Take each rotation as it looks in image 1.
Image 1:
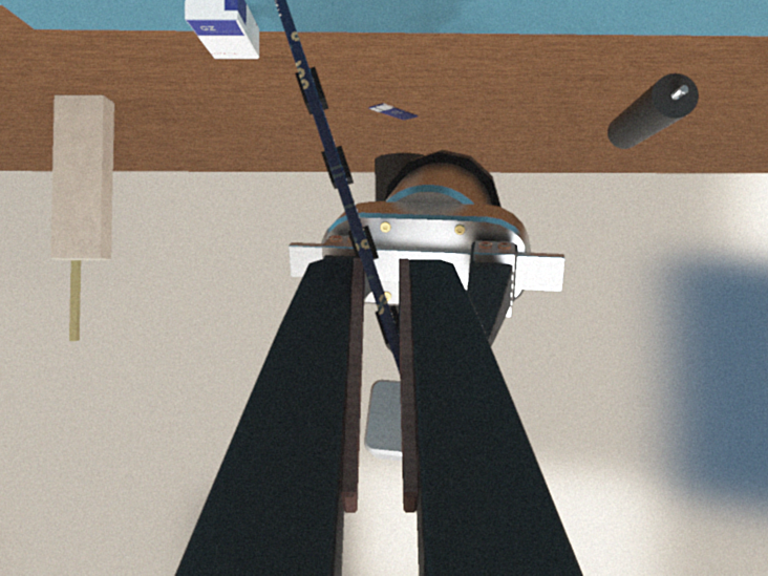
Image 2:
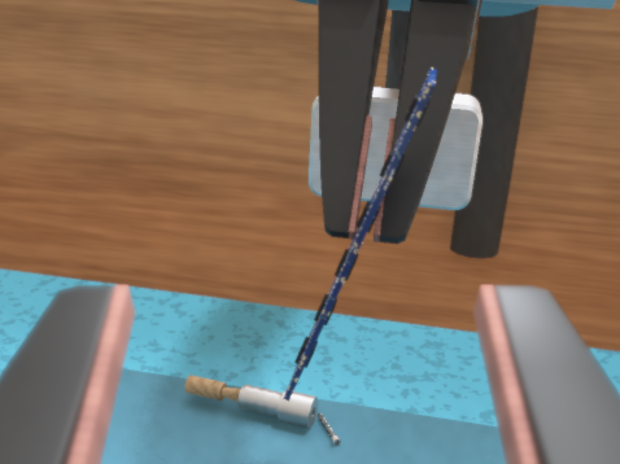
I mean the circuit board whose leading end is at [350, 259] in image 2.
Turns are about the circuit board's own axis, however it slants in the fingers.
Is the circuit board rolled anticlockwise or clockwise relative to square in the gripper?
anticlockwise
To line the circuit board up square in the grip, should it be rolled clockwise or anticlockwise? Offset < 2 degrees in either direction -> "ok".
clockwise
